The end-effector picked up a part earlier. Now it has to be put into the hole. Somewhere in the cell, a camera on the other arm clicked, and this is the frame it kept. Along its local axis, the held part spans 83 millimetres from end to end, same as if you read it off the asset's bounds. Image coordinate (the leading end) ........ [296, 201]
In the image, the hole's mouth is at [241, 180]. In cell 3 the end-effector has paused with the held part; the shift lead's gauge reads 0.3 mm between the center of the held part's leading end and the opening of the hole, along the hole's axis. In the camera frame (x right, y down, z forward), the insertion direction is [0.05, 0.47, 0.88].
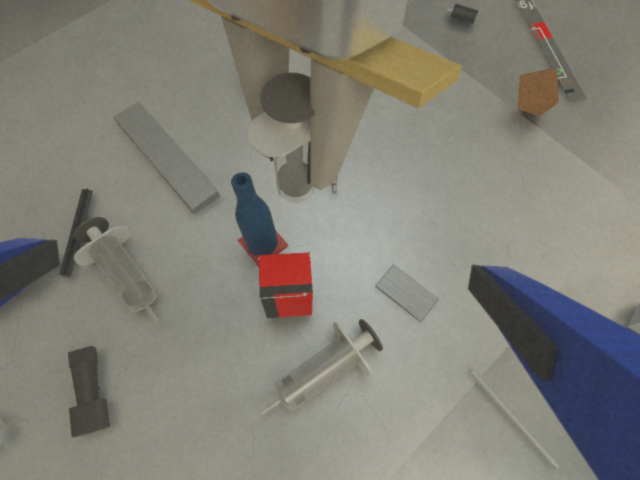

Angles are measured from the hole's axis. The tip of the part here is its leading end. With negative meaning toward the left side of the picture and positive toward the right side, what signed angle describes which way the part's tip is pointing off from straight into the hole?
-3°
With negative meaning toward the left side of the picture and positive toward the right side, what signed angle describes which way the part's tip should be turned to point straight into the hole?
+3°
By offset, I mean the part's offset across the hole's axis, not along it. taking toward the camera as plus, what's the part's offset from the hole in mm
+23 mm
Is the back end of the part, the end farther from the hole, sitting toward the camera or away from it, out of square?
Toward the camera
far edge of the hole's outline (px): [240, 175]
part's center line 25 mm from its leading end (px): [295, 177]
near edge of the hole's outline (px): [242, 184]
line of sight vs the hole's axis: 38°
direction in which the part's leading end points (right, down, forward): [-0.01, 0.40, 0.92]
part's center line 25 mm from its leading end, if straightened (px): [292, 174]
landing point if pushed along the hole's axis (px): [297, 201]
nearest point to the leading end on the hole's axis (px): [241, 180]
